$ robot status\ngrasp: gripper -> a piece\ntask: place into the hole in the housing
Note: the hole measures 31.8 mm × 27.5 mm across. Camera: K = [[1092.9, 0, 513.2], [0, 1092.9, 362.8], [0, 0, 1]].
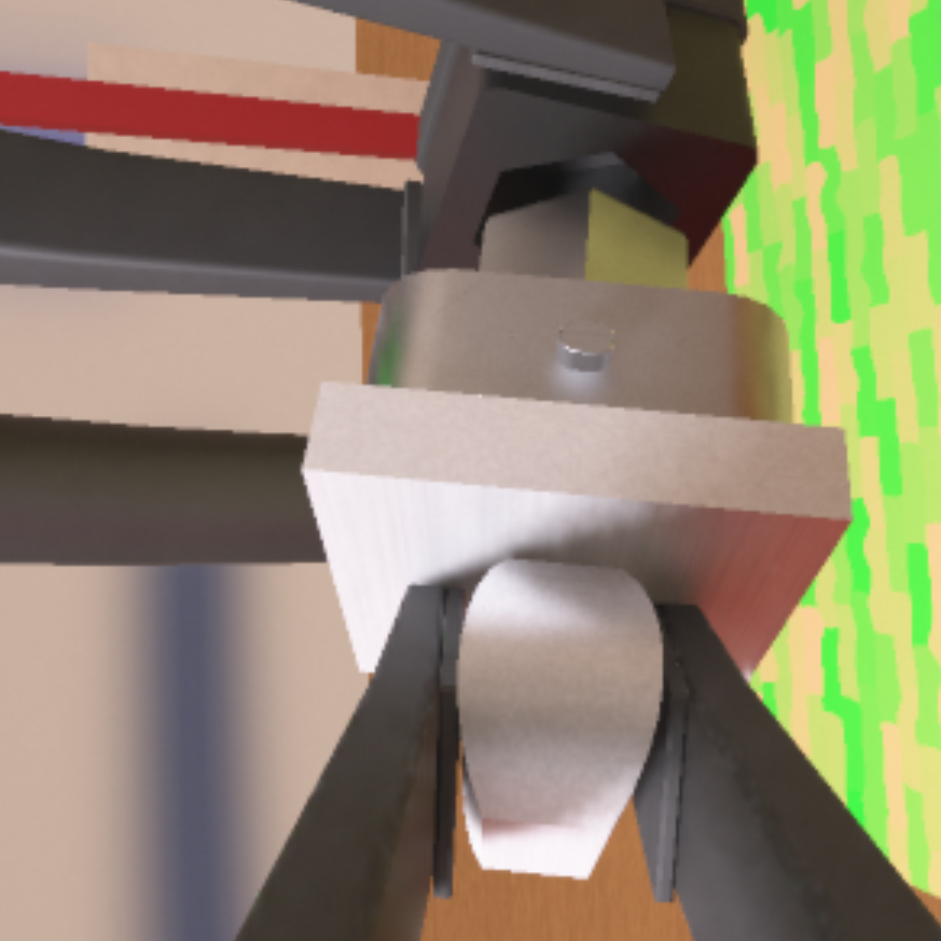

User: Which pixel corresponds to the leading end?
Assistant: (582, 259)
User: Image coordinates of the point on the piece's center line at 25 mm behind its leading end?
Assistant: (571, 412)
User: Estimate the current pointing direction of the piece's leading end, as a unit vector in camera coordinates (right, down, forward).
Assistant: [0.09, -0.83, 0.55]
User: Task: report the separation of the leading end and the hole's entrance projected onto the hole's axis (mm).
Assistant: 11.5
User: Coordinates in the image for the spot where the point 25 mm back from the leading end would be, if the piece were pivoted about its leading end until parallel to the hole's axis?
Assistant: (587, 410)
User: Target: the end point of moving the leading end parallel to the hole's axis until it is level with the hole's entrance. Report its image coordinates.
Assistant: (580, 198)
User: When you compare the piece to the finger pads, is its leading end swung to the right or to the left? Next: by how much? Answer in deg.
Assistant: 4° right
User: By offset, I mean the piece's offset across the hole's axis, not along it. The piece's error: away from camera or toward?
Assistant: Toward the camera.
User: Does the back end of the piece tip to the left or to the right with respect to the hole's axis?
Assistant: Left
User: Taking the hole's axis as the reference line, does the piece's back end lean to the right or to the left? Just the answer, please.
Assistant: Left
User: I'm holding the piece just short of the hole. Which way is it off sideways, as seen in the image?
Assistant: Right.
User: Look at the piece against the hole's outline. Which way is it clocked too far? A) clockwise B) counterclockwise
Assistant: B
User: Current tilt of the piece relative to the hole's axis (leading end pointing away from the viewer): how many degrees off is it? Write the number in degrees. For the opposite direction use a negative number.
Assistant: -1
